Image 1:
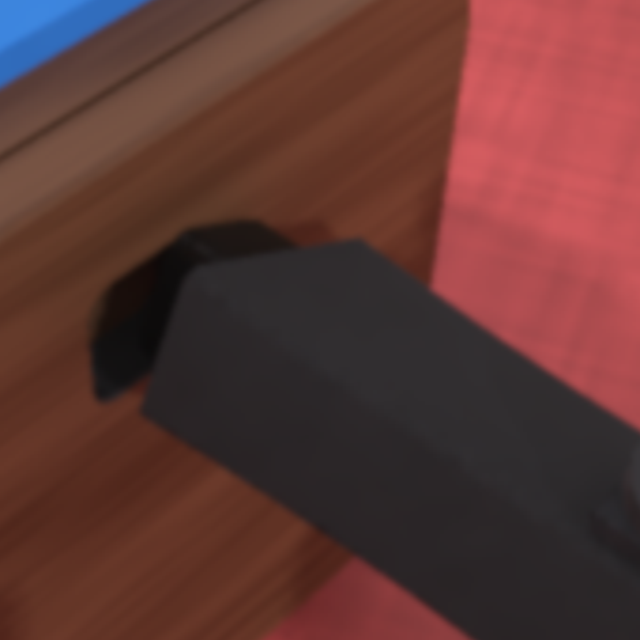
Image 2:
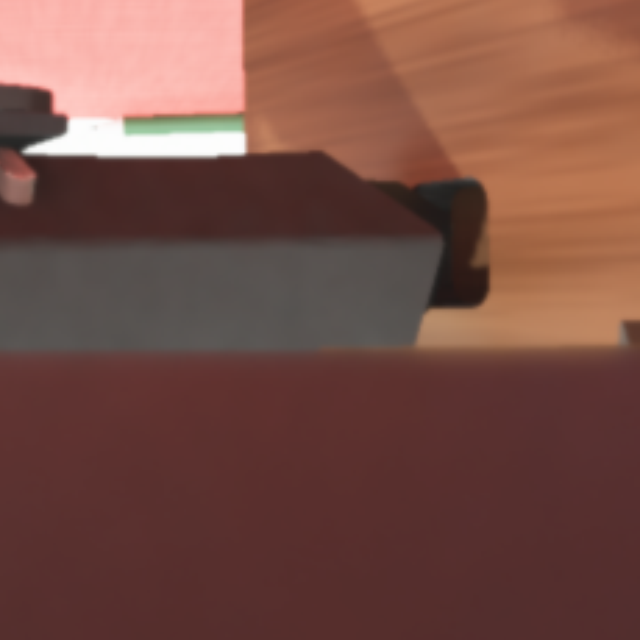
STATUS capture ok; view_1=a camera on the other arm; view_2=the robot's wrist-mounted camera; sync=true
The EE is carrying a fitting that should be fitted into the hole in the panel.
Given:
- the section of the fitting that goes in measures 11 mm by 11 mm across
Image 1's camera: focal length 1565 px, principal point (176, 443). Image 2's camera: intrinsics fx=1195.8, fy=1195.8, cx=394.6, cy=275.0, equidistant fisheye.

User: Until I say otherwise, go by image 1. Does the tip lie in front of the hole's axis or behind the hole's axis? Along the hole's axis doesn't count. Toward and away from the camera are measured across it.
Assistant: Behind
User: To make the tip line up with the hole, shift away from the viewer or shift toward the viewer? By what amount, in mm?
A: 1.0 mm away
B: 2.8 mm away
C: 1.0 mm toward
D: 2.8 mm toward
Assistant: D
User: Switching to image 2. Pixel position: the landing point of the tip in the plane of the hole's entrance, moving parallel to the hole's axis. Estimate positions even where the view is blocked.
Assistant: (413, 247)
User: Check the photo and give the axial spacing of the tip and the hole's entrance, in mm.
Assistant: 0.2
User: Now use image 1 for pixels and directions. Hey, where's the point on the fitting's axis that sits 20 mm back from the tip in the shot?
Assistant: (398, 420)
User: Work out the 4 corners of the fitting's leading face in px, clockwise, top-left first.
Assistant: (174, 229), (260, 216), (218, 332), (133, 353)
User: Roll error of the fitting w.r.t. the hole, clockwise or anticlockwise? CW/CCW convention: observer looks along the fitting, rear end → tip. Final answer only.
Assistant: Clockwise
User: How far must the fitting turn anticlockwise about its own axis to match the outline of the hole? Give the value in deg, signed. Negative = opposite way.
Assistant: +26.5
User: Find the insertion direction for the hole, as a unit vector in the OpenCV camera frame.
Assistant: [-0.71, -0.53, 0.47]
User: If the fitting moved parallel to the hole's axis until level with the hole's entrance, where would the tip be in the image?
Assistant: (196, 283)
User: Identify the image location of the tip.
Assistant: (197, 284)
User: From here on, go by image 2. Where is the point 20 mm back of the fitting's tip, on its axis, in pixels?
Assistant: (235, 249)
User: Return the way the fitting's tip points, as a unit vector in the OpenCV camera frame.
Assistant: [0.79, -0.02, 0.61]
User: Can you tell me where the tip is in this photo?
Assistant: (412, 247)
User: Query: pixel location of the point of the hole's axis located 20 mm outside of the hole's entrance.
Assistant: (265, 245)
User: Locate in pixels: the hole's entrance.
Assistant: (446, 244)
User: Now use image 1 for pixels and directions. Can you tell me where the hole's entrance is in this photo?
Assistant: (149, 318)
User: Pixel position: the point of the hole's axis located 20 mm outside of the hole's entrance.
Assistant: (350, 460)
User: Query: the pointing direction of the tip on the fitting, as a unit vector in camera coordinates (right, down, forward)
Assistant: [-0.71, -0.53, 0.47]
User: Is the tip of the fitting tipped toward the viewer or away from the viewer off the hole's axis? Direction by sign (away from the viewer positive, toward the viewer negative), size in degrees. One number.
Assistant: 0.0
